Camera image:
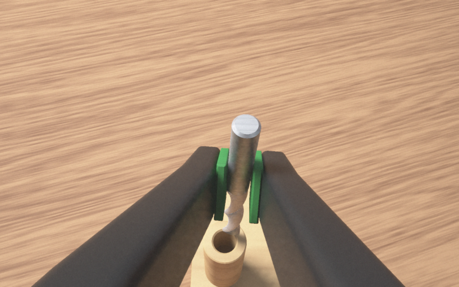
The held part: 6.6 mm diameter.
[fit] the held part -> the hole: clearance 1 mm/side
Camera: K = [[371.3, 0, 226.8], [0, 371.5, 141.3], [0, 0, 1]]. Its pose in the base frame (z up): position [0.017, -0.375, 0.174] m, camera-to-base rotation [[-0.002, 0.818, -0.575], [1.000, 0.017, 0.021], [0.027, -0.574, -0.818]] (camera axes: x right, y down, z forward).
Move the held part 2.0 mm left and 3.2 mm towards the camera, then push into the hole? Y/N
Yes. It's already straight, so go ahead.
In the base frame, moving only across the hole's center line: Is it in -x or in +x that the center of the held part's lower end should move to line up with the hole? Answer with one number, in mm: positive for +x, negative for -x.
3.0
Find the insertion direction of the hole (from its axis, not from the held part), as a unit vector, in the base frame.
[0.00, 0.00, -1.00]
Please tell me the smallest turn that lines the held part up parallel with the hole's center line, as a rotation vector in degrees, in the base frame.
[1, -2, 0]
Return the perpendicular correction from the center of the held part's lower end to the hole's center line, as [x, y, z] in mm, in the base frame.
[3.0, -2.3, 0.0]
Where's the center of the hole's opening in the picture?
(224, 241)
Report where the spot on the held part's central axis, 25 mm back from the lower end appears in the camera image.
(235, 203)
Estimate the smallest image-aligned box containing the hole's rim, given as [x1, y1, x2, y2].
[213, 230, 236, 252]
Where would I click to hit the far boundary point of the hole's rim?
(225, 230)
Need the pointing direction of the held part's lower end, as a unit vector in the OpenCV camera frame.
[-0.04, 0.55, 0.84]
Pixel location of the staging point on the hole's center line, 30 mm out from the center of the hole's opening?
(226, 206)
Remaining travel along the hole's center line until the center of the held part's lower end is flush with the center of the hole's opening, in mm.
2.7 mm
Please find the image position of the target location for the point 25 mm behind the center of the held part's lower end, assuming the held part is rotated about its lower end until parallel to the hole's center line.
(233, 201)
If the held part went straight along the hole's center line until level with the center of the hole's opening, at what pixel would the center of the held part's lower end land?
(230, 233)
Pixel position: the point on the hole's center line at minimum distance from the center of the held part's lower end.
(225, 238)
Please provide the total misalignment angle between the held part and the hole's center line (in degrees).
2
